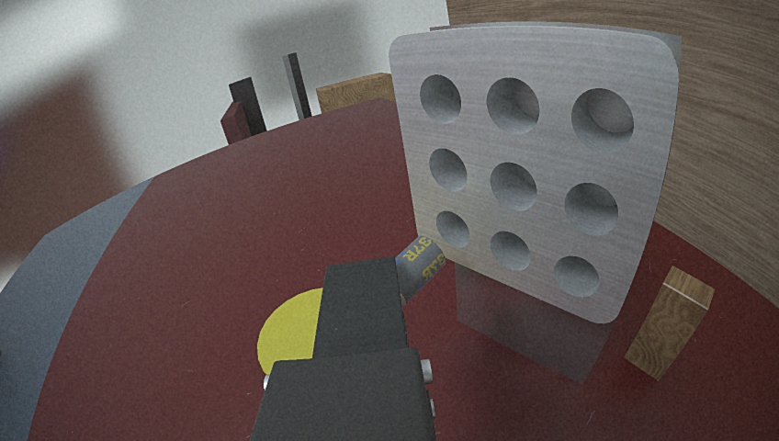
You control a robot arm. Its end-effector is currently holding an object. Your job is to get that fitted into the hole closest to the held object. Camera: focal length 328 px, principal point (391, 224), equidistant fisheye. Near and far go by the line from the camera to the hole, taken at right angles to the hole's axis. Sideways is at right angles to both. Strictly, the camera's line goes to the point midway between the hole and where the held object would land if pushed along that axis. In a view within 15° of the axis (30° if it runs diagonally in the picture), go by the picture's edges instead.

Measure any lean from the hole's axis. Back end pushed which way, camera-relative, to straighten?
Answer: Toward the camera.

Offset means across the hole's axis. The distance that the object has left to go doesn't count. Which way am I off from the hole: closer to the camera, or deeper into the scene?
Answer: Closer to the camera.

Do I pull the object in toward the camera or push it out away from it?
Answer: Push it out away from the camera, 2.3 mm.

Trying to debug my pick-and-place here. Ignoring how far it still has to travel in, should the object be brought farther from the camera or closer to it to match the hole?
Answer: Farther

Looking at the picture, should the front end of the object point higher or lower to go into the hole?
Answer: lower
